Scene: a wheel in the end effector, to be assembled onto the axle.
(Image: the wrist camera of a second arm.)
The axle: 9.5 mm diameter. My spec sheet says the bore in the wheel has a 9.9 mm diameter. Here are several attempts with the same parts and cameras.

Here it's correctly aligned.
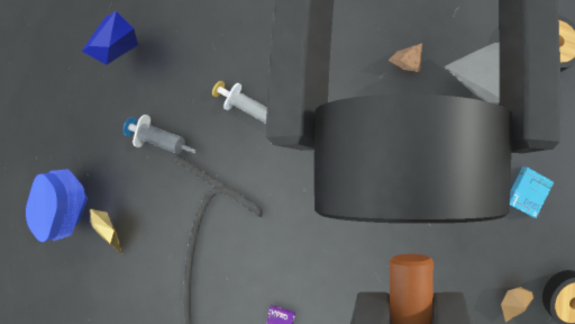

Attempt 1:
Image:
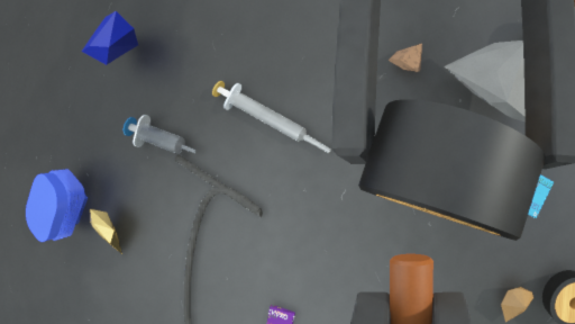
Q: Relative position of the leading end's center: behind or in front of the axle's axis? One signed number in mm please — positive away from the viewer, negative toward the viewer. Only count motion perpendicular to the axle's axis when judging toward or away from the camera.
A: 11.6
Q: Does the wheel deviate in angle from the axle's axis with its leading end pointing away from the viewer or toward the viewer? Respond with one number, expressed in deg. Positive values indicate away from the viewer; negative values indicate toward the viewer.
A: -6.7
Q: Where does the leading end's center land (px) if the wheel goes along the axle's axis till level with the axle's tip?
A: (437, 247)

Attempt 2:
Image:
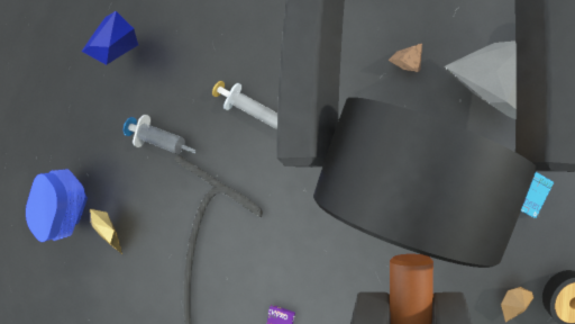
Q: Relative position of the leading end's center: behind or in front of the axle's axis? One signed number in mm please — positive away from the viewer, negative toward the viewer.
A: -1.9
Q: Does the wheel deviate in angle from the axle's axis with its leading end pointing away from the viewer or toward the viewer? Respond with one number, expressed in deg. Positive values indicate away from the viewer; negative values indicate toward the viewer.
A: 1.5
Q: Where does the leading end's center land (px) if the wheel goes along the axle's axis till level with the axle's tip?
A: (406, 259)

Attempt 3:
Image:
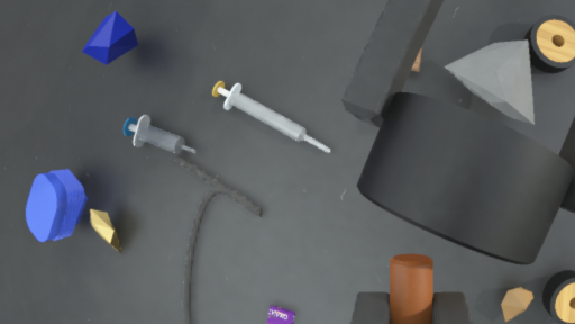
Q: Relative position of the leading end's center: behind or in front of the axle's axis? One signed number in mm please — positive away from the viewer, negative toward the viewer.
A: 0.3
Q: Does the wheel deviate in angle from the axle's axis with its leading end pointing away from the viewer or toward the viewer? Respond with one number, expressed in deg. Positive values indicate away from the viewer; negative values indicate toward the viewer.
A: 1.2
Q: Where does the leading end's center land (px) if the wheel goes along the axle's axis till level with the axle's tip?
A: (444, 257)

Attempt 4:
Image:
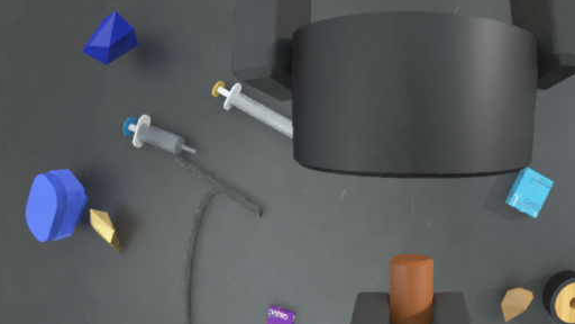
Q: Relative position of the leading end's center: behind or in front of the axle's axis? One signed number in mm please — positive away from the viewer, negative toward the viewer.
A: -13.8
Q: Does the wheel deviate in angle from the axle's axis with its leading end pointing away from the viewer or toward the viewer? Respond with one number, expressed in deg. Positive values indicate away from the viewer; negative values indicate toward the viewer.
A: 10.5
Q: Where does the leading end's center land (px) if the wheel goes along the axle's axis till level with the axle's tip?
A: (411, 273)

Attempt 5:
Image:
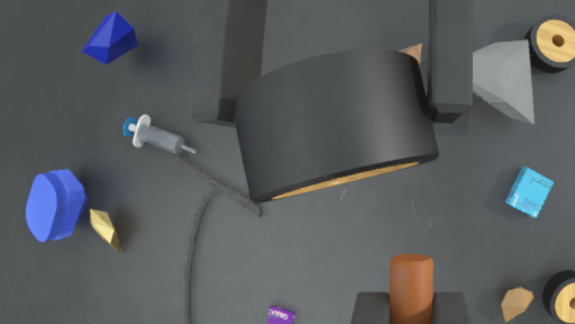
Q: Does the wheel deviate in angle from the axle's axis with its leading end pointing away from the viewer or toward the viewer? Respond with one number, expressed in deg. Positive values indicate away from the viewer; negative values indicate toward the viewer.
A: -2.2
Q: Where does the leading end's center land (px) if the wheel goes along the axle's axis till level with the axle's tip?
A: (346, 256)

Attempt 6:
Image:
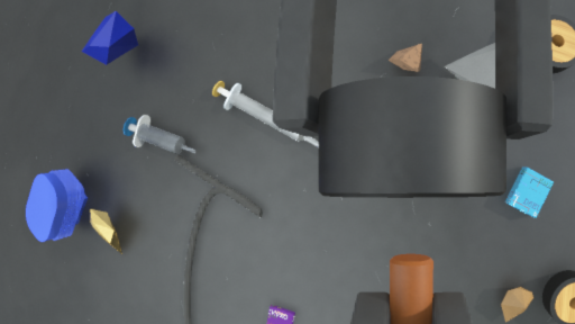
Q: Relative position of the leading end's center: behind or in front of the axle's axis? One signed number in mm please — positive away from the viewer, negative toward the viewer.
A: 3.7
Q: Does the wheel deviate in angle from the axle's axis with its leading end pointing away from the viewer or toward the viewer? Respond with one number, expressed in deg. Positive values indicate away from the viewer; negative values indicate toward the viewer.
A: -0.9
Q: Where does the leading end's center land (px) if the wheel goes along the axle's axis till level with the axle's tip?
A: (411, 254)

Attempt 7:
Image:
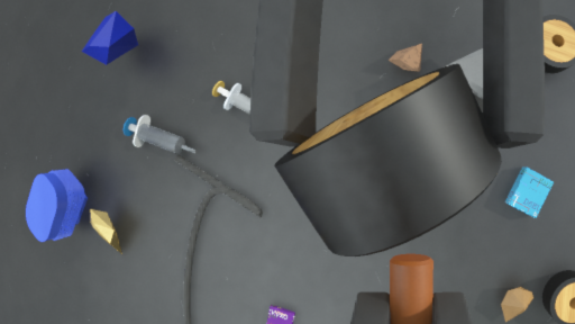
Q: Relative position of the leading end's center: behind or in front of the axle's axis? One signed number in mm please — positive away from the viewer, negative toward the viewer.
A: 0.0
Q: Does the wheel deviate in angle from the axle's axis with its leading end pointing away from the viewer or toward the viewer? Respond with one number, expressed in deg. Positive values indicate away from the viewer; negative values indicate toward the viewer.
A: 17.6
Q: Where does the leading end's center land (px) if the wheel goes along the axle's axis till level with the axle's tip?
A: (411, 257)
